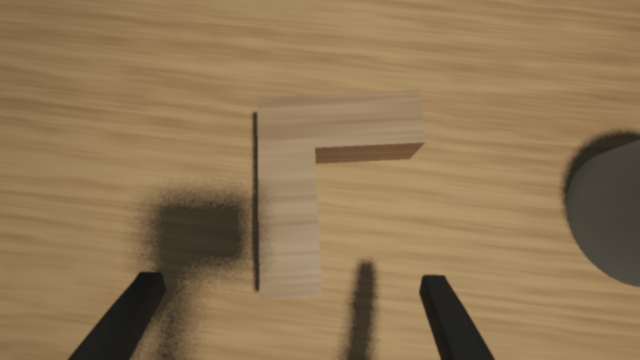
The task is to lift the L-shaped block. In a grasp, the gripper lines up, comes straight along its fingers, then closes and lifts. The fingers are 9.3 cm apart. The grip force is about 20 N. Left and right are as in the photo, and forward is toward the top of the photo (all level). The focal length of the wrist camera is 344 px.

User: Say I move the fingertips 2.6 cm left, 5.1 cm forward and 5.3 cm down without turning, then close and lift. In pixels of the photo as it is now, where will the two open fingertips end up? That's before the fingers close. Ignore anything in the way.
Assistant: (169, 177) and (339, 178)

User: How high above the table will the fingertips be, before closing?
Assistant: 2.0 cm

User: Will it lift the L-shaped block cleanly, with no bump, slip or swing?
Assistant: Yes
